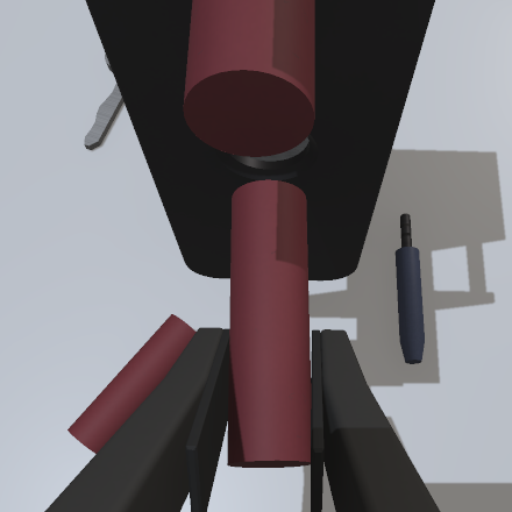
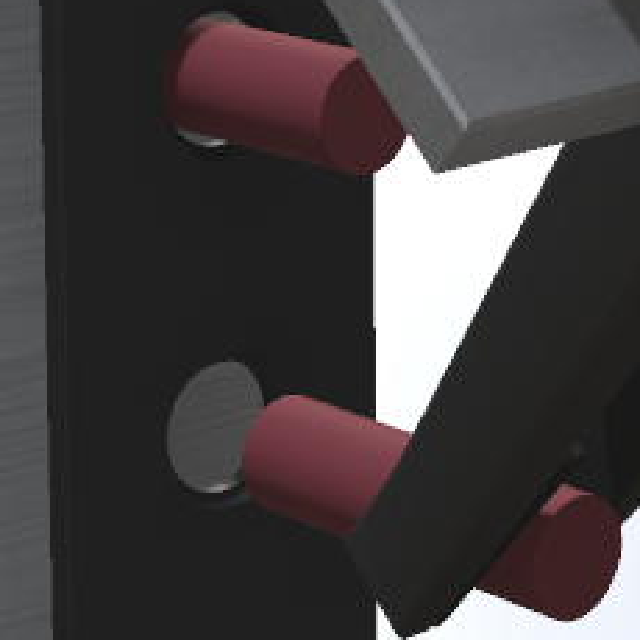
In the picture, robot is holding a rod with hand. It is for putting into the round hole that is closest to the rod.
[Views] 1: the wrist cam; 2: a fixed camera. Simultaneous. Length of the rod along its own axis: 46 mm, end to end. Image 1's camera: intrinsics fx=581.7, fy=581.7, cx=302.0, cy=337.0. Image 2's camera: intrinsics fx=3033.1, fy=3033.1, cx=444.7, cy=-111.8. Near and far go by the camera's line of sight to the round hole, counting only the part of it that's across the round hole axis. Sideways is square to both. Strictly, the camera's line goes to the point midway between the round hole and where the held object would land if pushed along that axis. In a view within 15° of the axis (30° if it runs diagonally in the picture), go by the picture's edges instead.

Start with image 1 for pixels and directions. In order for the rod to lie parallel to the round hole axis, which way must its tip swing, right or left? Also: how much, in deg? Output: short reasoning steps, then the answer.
Tip at [269, 200]
30 mm back along its center line: [269, 365]
If it were straight, that would be at [264, 364]
The difference has a component of 5.7 px right
At about 6.22 px/mm, that's 5.7 / 6.22 = 0.9 mm
Its rear end leans asin(0.9 / 30) = 2° that way, so its tip points left
Answer: right, 2 degrees
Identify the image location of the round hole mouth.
[266, 152]
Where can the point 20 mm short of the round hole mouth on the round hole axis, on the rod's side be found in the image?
[263, 253]
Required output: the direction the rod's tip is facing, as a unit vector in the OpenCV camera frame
[-0.02, -0.96, 0.29]
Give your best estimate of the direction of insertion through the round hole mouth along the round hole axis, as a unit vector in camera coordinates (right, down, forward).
[0.01, -0.95, 0.30]
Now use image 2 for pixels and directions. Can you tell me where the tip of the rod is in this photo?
[286, 452]
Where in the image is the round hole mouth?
[229, 429]
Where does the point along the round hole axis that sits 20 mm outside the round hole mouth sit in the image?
[340, 471]
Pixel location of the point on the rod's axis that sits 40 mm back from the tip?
[538, 543]
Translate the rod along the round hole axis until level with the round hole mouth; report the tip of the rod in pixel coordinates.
[233, 432]
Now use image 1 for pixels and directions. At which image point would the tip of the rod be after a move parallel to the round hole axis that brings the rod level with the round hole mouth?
[270, 154]
